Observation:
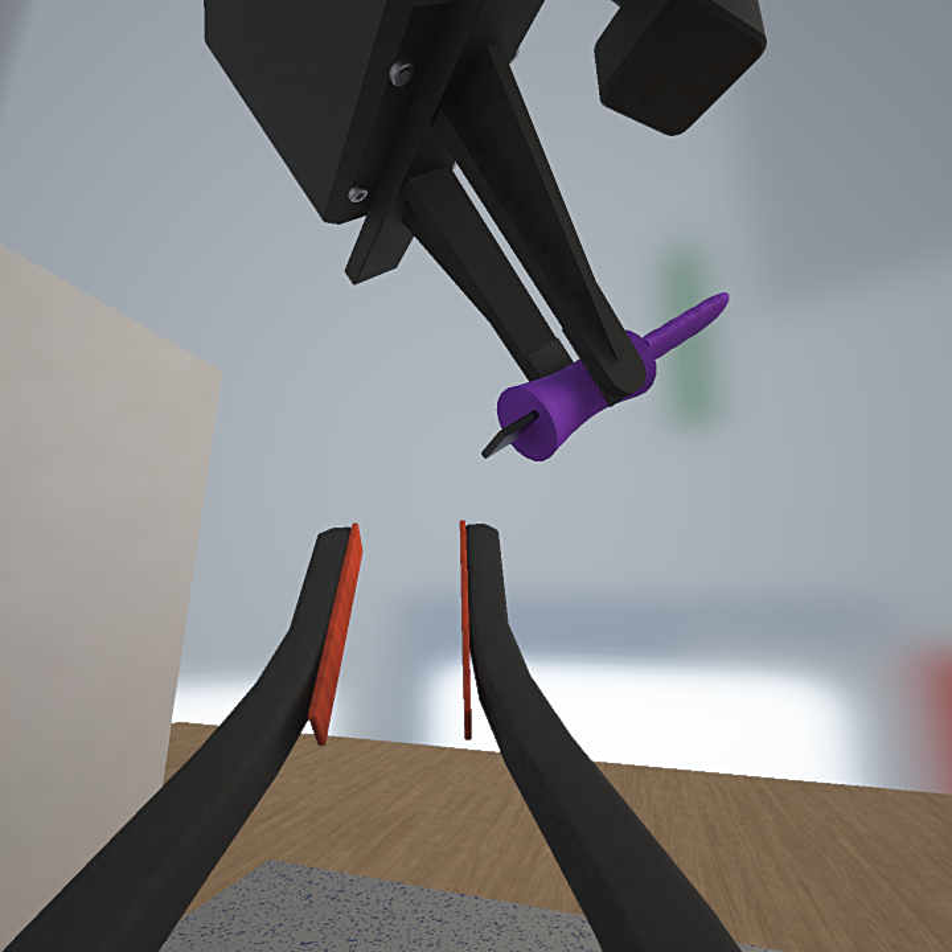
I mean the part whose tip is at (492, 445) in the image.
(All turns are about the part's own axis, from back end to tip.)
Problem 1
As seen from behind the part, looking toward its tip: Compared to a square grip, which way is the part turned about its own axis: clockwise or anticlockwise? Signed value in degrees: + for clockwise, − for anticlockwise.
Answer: +11
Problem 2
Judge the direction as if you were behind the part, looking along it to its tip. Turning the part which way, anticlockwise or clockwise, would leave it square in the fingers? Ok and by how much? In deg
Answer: Anticlockwise, 11 degrees
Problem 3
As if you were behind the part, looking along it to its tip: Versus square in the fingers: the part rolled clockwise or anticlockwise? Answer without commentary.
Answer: Clockwise
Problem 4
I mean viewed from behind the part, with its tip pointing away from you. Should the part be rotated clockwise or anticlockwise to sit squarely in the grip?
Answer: Anticlockwise
